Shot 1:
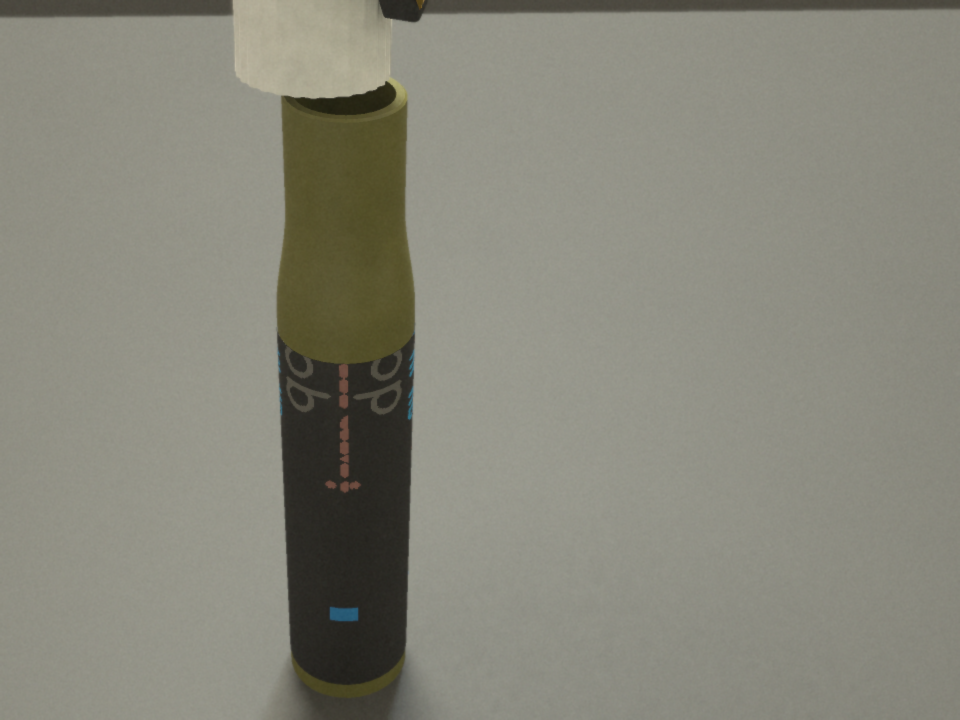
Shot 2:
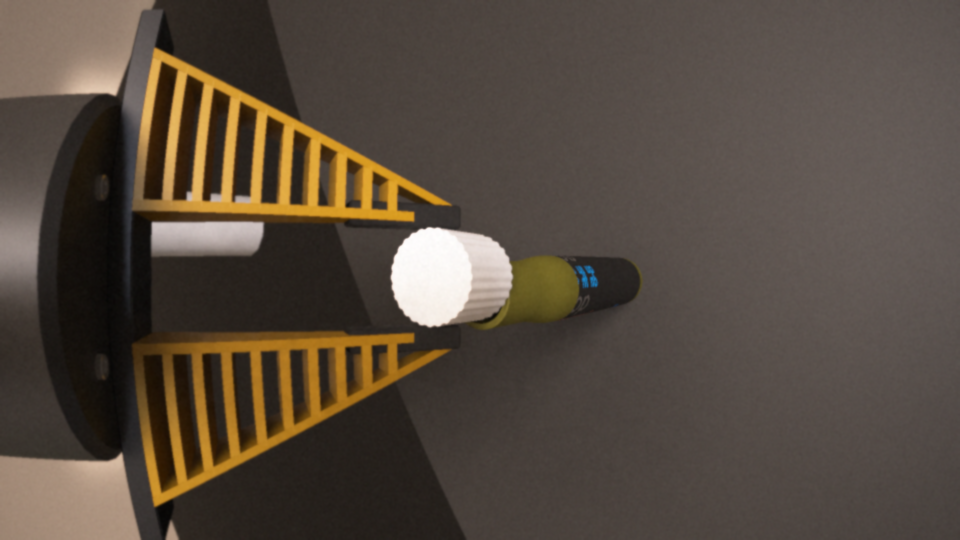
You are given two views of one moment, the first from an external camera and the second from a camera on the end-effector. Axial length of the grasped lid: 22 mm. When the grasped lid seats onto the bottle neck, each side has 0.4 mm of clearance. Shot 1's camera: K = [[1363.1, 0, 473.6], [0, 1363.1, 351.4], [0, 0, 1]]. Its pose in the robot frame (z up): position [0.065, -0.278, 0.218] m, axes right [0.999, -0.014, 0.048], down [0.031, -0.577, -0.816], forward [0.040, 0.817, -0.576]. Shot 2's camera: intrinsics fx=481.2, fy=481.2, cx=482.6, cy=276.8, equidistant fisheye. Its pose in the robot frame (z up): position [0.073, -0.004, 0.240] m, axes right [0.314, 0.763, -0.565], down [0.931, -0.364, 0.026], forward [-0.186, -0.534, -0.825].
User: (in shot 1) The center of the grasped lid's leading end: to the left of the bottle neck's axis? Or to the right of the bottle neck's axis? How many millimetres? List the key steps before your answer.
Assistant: Leading end at (313, 72), bottle neck at (344, 92)
Gap along the axis ≈ 2.4 mm
Pushed straight on, it lands at (313, 86)
Its miss has a component of 30.9 px to the left
Scale that way ≈ 6.4 px/mm
Offset = 30.9 / 6.4 = 4.8 mm
Final answer: left, 4.8 mm
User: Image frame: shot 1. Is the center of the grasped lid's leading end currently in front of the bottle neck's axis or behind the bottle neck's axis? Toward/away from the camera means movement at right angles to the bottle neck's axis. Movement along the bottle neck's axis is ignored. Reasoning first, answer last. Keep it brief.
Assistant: Shot 1: leading end at (313, 72), bottle neck at (344, 92)
Shot 2: leading end at (473, 277), bottle neck at (479, 295)
Let g be the gap along the axis, d the offset away from shot 1's camera, and s the offset to the right in shot 1
s ≈ -4.8 mm
In shot 1 it looks 3.1 mm out along the axis: 0.91 g + 0.42 d + 0.01 s = 3.1
In shot 2 it looks 1.0 mm out along the axis: 0.57 g - 0.77 d - 0.28 s = 1.0
Solving: g = 2.4 mm, d = 2.2 mm
Final answer: behind
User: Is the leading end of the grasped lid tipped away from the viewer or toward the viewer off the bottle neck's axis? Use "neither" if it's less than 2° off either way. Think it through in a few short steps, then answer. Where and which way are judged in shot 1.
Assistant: If it were straight, the grasped lid would be seen about 66° from end-on
It's seen about 72° from end-on
Its tail end leans 72 - 66 = 6° away from the viewer, so its leading end points toward the viewer
Final answer: toward
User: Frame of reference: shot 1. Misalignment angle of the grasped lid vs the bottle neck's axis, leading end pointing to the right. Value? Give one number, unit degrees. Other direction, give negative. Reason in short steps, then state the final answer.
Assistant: Leading end at (313, 72)
10 mm back along its center line: (313, 8)
If it were straight, that would be at (312, 10)
The difference has a component of 1.1 px to the right
At about 6.6 px/mm, that's 1.1 / 6.6 = 0.2 mm
Its tail end leans asin(0.2 / 10) = 1° that way, so its leading end points to the left
Final answer: -1
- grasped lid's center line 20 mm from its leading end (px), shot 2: (432, 277)
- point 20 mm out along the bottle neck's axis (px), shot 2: (434, 300)
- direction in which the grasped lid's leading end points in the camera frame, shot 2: [0.49, 0.00, 0.87]
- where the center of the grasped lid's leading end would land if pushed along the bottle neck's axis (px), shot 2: (478, 277)
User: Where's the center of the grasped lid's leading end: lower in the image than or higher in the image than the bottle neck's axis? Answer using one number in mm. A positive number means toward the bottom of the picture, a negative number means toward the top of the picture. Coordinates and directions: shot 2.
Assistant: -5.3
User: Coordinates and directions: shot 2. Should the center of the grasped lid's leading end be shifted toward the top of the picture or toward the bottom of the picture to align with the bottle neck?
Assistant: down
